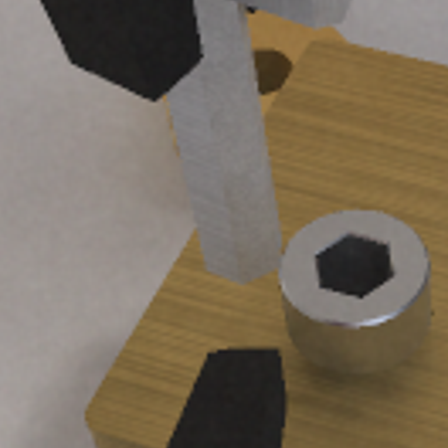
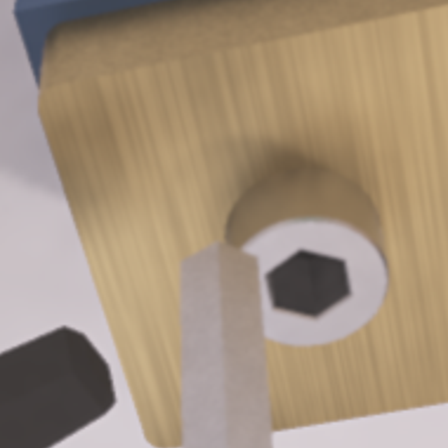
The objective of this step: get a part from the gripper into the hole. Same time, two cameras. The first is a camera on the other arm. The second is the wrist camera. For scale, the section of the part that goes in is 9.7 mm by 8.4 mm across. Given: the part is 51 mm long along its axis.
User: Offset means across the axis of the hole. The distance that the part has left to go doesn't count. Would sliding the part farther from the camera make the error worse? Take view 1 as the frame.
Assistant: No
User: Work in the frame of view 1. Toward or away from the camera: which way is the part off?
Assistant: Toward the camera
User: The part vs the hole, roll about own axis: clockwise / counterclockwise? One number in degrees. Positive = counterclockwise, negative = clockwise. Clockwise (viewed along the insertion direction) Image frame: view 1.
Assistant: -8
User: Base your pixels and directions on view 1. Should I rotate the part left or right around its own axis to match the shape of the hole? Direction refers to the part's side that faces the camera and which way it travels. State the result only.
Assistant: right
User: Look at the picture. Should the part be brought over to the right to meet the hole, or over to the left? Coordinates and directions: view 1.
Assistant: right
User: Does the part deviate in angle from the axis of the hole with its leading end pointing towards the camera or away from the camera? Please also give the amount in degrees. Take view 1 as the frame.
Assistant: 0°
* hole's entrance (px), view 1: [354, 264]
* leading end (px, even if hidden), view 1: [244, 255]
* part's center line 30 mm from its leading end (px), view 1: [207, 62]
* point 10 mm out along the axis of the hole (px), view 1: [349, 210]
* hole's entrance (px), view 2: [308, 285]
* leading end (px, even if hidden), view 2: [220, 273]
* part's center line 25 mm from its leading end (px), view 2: [227, 429]
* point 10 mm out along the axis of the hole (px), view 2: [315, 340]
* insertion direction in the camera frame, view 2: [0.00, -0.64, 0.77]
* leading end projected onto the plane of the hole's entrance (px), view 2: [218, 232]
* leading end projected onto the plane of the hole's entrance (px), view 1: [252, 296]
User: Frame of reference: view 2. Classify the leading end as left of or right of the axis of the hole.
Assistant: left
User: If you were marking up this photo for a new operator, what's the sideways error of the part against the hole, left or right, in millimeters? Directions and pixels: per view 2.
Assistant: Left, 10 mm
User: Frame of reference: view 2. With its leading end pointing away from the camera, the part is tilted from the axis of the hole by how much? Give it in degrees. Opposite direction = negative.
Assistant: 0
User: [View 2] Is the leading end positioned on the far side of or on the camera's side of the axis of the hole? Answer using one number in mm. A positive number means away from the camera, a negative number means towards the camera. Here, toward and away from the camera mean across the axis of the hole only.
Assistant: -9
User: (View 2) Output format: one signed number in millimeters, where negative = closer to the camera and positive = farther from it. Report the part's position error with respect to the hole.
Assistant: -9
